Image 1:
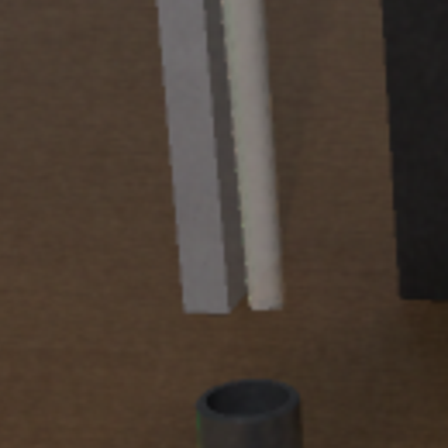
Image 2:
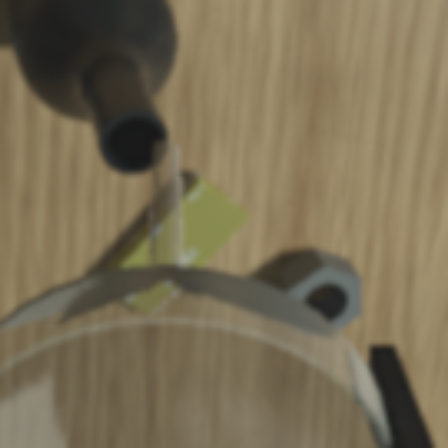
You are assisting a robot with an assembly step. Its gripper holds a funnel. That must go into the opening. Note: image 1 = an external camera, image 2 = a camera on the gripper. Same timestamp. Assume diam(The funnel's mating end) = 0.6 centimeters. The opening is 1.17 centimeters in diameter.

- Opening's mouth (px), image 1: [247, 398]
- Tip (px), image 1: [267, 306]
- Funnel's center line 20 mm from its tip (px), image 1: [255, 159]
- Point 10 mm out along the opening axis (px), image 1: [242, 331]
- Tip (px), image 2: [166, 151]
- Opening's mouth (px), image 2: [134, 143]
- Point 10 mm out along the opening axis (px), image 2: [142, 164]
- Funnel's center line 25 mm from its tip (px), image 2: [165, 221]
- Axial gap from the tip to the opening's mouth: 15.3 mm
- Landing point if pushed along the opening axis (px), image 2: [152, 119]
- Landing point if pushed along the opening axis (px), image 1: [275, 410]
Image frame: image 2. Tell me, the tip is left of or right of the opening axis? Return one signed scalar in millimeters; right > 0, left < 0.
5.2
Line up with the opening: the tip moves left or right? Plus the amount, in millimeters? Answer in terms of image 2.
5.2 mm left
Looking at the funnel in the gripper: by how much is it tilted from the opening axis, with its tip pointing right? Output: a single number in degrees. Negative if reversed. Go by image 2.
11
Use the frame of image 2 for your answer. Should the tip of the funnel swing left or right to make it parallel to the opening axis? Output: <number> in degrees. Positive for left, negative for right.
11
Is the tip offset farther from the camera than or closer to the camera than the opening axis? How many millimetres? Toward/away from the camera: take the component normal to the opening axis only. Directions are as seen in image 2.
3.4 mm closer
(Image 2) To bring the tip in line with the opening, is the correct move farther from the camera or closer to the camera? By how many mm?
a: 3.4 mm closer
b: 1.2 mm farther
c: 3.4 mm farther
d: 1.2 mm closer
c
